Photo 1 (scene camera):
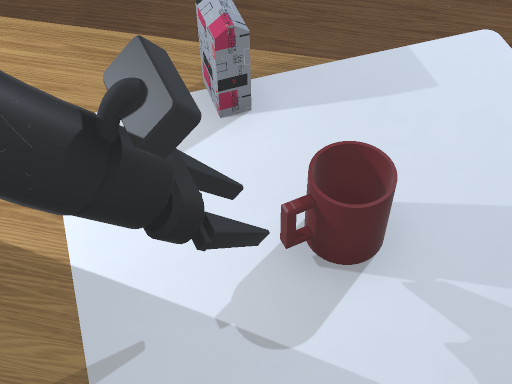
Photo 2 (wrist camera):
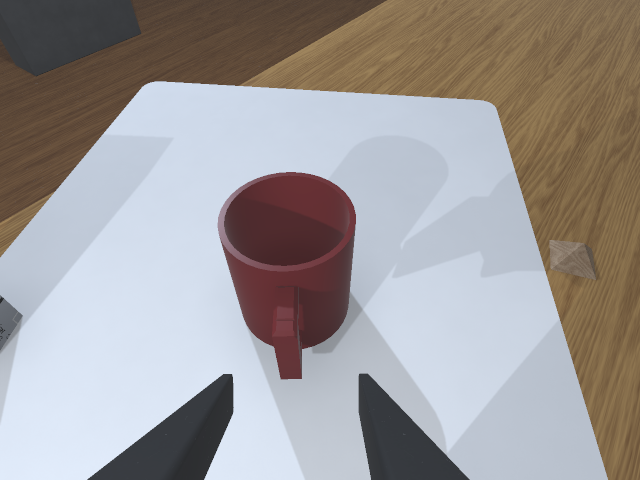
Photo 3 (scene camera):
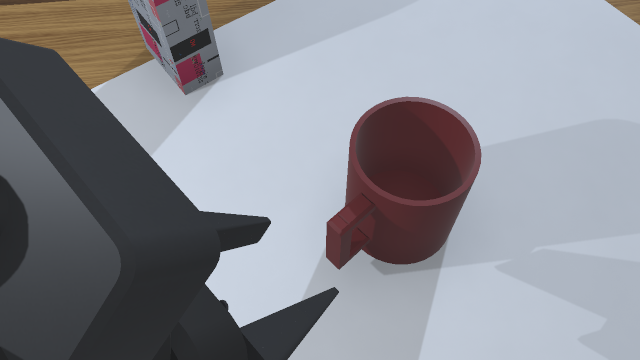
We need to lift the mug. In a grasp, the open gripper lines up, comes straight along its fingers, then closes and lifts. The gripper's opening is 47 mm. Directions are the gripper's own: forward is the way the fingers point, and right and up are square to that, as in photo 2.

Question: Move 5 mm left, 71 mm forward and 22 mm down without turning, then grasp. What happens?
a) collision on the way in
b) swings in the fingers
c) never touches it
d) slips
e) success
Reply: e
